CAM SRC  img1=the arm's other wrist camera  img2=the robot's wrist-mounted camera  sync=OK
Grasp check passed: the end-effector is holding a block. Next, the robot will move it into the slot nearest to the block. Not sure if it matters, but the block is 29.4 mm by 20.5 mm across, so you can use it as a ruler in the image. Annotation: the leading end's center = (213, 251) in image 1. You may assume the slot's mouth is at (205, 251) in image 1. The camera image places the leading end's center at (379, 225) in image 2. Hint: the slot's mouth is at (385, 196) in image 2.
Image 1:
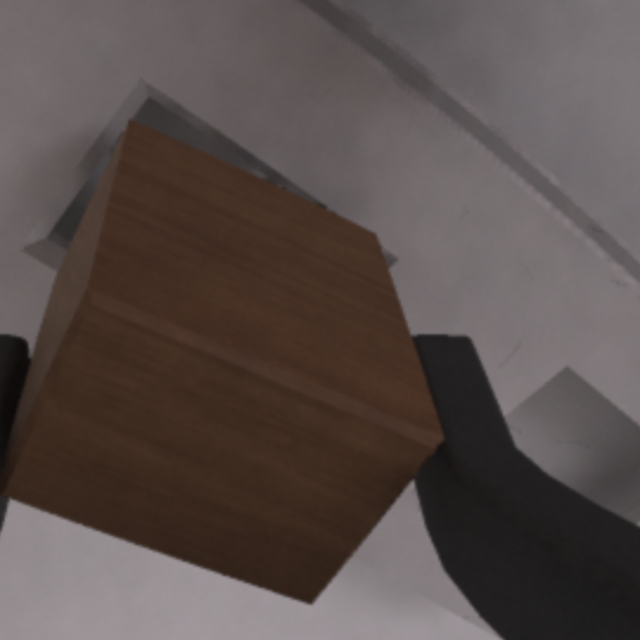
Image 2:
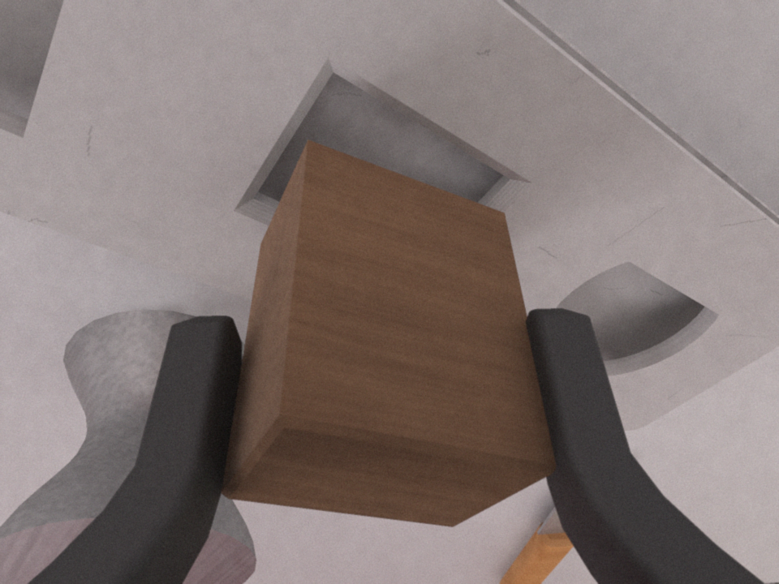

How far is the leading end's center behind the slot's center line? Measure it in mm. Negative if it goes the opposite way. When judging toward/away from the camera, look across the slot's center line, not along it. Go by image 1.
-3
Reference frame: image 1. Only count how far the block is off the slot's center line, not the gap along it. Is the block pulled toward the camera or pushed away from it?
pulled
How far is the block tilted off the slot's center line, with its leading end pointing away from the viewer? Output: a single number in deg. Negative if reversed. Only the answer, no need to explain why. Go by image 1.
6
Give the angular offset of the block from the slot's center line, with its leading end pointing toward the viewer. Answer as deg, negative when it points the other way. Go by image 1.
-6
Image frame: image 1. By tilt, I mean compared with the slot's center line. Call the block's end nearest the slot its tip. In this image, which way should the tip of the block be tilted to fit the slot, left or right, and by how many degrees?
Right, 4 degrees
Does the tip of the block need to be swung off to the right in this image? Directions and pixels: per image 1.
Yes.
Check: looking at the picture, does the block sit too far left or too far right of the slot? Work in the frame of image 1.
Too far right
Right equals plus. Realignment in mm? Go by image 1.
-1 mm
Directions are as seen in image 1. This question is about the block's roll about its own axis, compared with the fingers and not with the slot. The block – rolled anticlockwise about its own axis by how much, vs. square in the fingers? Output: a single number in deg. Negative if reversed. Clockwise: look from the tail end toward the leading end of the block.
-26
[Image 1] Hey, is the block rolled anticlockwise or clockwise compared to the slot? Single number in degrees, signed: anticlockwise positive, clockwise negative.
9
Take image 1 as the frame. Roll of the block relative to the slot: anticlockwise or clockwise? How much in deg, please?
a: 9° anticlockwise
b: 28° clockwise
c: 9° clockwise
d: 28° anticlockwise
a
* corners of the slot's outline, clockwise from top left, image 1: (146, 103), (374, 261), (255, 378), (41, 246)
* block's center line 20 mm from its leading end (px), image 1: (213, 346)
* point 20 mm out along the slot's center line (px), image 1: (185, 358)
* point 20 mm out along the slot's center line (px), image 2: (403, 294)
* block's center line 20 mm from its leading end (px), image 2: (382, 339)
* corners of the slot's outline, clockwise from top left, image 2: (334, 79), (513, 187), (422, 281), (252, 206)
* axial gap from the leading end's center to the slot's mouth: 4 mm
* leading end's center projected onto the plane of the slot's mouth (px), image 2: (377, 210)
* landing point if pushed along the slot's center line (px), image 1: (216, 234)
